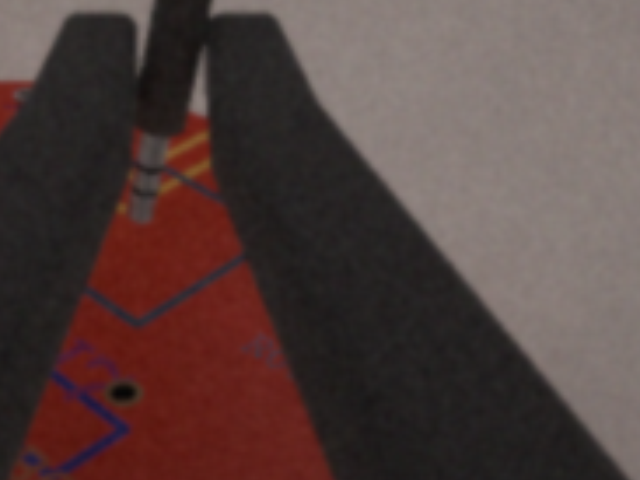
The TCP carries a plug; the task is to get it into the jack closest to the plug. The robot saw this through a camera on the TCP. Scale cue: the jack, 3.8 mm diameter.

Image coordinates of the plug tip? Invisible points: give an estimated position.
(139, 217)
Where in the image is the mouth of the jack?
(123, 393)
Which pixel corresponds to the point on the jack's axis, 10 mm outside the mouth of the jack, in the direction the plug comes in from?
(121, 343)
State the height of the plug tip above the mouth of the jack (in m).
0.0344
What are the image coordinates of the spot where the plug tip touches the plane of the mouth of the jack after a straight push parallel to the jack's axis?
(142, 409)
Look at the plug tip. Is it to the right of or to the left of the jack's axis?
right
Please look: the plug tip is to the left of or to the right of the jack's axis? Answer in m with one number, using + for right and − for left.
0.0027
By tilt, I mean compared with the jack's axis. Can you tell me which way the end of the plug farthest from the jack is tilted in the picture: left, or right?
Right
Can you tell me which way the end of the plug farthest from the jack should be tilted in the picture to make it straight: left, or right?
Left
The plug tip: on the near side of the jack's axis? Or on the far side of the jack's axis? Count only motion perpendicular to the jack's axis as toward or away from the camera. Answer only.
near side
